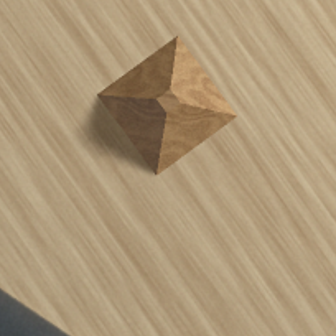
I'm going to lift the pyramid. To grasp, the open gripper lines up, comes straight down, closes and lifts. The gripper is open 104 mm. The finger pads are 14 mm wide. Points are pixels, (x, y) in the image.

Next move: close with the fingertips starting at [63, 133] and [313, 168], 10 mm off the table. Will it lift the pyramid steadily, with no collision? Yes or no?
No
